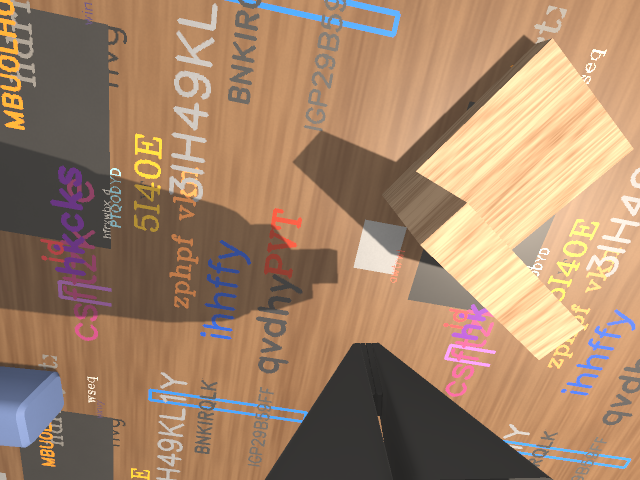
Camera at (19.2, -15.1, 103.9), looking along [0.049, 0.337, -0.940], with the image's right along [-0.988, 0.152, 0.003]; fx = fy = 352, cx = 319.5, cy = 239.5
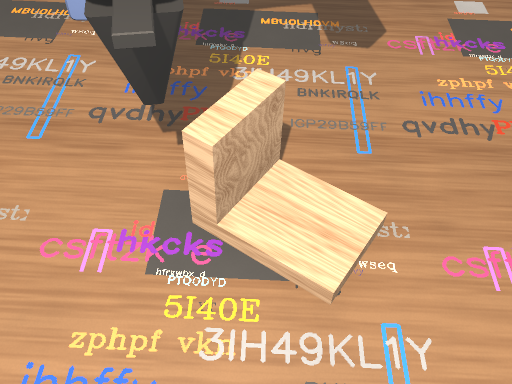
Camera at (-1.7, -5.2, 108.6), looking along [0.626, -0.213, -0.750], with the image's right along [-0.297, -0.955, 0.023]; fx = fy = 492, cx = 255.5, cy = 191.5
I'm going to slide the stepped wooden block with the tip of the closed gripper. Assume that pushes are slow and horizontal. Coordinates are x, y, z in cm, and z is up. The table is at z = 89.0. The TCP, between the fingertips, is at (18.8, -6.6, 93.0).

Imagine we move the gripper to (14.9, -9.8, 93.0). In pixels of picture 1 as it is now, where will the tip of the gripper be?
(470, 259)

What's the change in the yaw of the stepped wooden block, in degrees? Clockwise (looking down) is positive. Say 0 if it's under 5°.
0
